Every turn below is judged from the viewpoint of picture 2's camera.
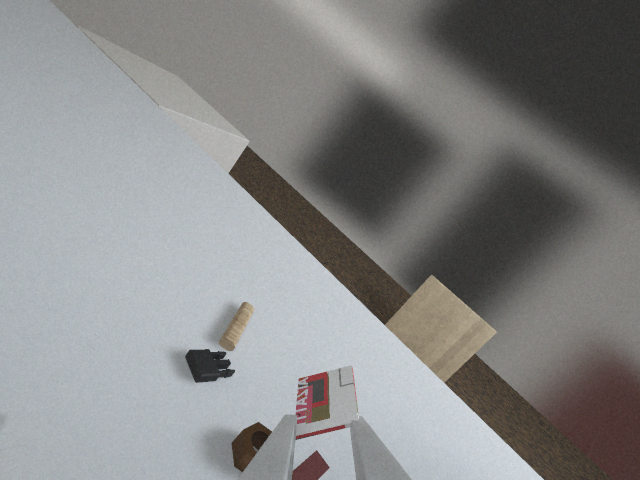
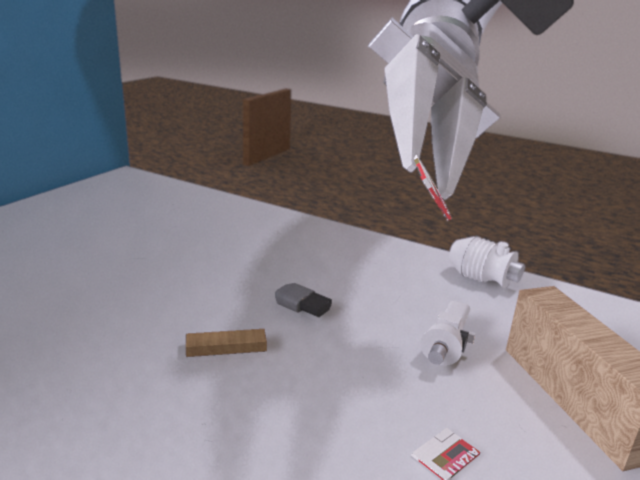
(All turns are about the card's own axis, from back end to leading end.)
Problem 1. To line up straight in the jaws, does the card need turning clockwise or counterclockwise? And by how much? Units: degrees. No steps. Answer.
counterclockwise, 18°
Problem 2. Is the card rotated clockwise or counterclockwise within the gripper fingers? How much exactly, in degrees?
clockwise, 18°
